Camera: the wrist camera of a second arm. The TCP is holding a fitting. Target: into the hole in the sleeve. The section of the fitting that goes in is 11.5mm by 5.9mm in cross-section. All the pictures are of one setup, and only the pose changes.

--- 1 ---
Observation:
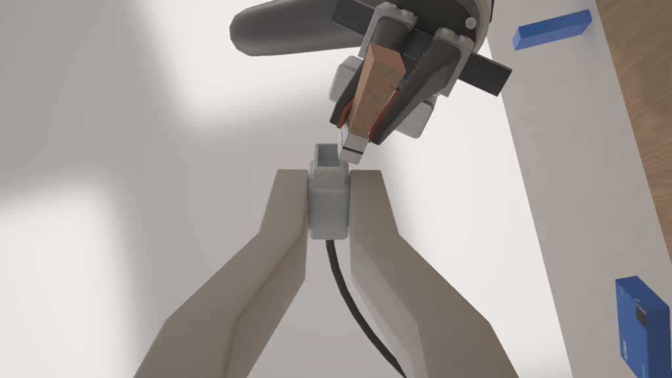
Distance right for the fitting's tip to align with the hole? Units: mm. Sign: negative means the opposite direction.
-5.0
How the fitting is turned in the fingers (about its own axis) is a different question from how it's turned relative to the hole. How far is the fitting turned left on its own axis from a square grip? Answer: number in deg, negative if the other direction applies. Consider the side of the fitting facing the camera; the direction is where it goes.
-18.7
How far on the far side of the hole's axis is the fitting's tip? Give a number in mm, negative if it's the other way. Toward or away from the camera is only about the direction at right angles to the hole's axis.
0.1
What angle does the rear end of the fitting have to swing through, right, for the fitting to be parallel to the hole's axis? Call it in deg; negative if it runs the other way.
-18.6
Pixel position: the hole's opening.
(329, 155)
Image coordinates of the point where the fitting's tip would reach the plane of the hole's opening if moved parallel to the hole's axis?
(346, 155)

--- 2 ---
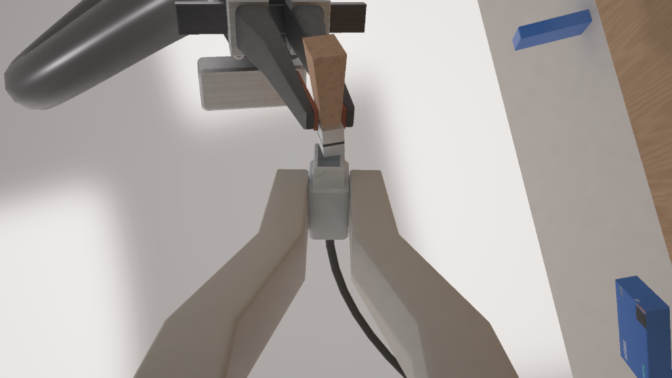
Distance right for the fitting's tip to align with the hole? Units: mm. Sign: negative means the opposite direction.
-0.1
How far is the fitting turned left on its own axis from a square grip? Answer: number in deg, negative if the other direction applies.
-0.3
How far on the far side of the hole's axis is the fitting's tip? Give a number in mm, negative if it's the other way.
1.6
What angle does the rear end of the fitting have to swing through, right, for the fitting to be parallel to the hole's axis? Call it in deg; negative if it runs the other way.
3.2
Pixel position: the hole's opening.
(329, 155)
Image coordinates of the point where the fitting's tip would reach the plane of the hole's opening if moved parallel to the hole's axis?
(329, 152)

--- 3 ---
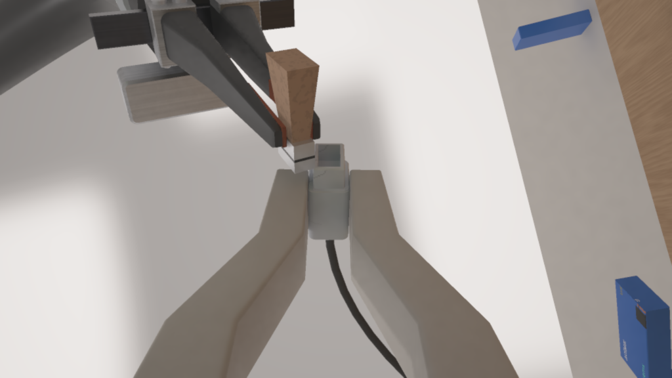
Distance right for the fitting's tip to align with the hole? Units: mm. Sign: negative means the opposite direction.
9.1
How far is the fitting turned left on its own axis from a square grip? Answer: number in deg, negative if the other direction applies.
-2.1
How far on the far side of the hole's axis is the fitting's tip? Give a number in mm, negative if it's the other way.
-3.5
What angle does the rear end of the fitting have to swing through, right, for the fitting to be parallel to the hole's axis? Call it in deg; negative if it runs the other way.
0.3
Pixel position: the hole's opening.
(329, 155)
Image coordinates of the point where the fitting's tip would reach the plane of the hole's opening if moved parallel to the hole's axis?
(296, 162)

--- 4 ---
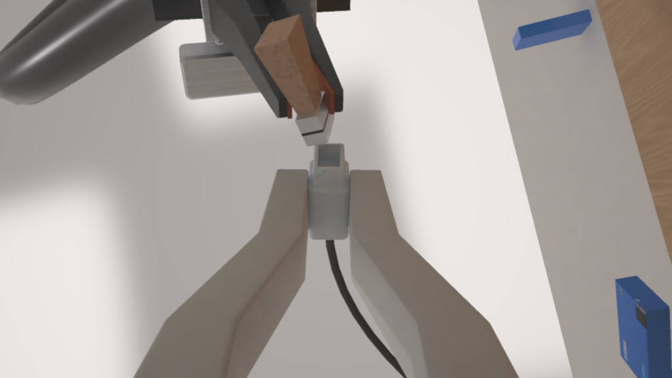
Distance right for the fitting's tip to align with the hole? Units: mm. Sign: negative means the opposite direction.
2.0
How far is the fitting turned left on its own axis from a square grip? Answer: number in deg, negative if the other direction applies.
24.9
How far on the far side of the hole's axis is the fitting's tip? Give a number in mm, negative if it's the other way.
-3.5
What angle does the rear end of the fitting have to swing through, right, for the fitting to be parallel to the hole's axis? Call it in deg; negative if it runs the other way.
20.4
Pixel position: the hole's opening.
(329, 155)
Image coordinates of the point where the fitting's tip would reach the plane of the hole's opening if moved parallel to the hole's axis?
(321, 161)

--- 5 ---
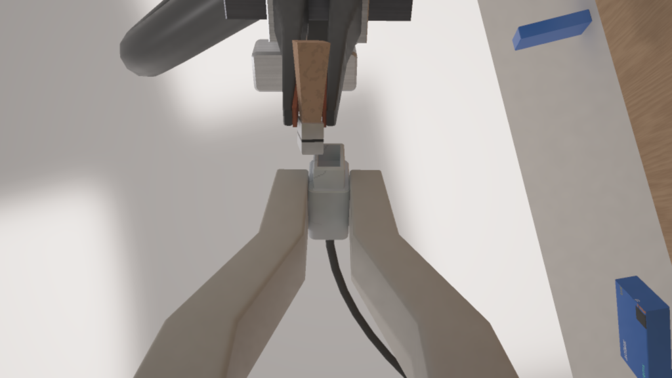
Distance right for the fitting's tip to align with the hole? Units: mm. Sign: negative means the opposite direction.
5.4
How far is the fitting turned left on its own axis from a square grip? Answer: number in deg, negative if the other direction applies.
-9.5
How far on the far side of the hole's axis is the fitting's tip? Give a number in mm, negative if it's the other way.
0.2
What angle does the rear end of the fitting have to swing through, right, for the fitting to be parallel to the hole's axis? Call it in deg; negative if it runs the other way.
-1.0
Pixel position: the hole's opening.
(329, 155)
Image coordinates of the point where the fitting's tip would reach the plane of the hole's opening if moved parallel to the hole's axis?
(310, 154)

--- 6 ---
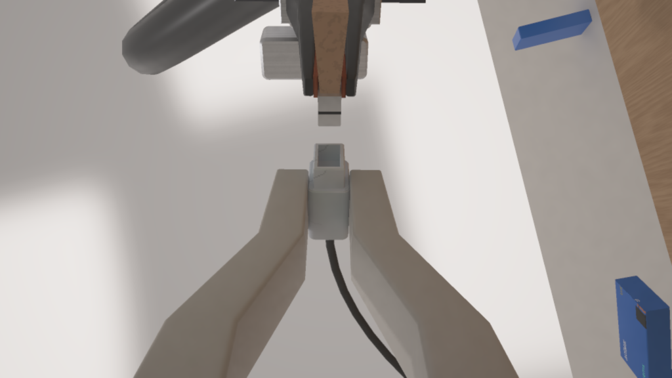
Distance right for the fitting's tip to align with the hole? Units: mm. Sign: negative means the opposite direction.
0.0
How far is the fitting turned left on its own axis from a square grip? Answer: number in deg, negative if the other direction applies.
0.0
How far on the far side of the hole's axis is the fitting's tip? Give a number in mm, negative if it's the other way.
0.0
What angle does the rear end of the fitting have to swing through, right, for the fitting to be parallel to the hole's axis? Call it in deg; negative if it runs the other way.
0.0
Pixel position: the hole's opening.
(329, 155)
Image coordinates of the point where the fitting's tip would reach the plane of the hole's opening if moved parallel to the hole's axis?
(329, 155)

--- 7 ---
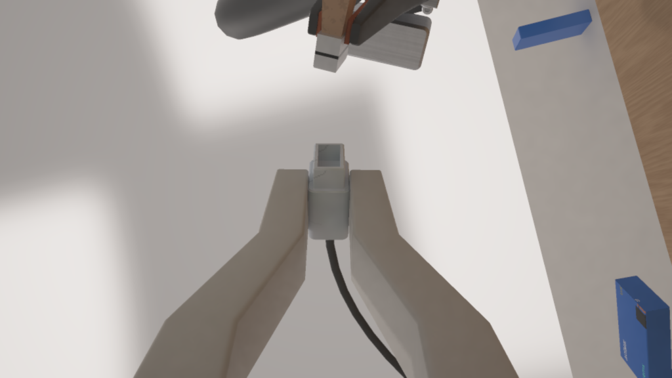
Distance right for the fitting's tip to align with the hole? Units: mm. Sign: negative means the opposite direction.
-0.1
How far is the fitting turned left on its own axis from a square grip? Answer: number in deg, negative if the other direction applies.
0.0
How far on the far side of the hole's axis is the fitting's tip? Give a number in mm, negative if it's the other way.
1.5
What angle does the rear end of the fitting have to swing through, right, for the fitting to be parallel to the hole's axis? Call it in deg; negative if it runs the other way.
-8.1
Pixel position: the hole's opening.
(329, 155)
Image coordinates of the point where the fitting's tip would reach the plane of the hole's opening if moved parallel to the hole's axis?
(329, 152)

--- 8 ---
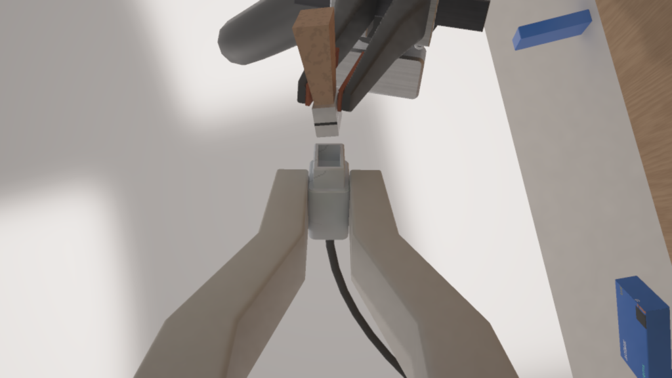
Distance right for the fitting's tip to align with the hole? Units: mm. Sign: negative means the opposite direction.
-0.2
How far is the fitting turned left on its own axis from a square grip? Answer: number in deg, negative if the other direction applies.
-8.8
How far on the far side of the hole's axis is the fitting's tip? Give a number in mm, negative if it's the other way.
-1.5
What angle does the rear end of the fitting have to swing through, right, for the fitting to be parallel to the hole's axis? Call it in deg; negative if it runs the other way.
7.8
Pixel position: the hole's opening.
(329, 155)
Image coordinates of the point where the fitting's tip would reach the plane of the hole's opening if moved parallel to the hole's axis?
(329, 158)
